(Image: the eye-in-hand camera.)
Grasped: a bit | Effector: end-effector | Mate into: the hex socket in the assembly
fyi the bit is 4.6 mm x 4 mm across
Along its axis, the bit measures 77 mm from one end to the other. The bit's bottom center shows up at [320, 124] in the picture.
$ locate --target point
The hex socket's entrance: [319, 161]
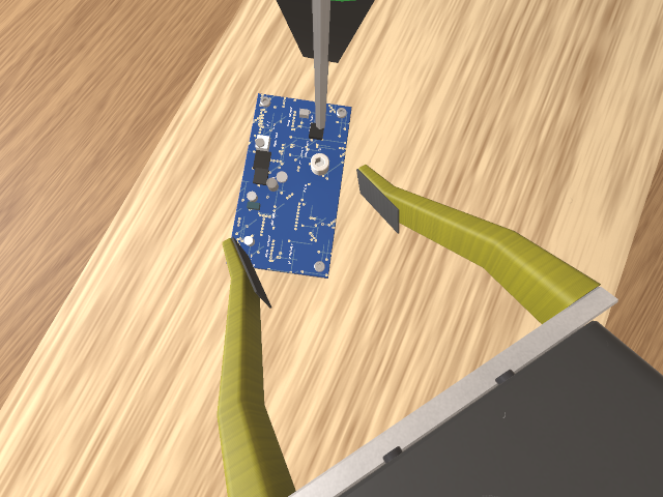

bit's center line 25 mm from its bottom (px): [321, 97]
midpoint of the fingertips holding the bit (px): [321, 53]
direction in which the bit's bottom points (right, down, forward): [-0.04, -0.04, 1.00]
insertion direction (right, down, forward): [-0.03, 0.13, 0.99]
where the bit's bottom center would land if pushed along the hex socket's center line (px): [320, 156]
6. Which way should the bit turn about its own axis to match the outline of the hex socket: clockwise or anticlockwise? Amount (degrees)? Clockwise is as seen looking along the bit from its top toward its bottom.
Unclear from this view: somewhere between 22 deg clockwise and 9 deg anticlockwise. A closer look or another angle would help.
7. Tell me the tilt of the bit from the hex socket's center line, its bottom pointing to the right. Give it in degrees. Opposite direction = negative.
0
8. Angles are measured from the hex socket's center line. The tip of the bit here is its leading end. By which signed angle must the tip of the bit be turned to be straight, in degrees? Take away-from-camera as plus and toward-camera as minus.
-10°
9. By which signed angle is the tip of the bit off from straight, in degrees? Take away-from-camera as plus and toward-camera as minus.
+10°
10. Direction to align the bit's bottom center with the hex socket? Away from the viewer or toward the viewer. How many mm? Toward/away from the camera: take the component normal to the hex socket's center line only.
toward, 3 mm
